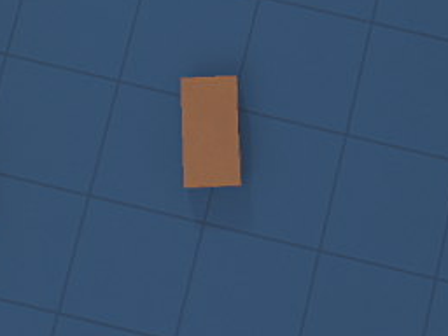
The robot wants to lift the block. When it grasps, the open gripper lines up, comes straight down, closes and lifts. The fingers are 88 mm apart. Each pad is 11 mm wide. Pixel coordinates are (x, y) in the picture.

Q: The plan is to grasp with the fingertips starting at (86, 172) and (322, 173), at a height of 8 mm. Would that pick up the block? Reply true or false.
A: true
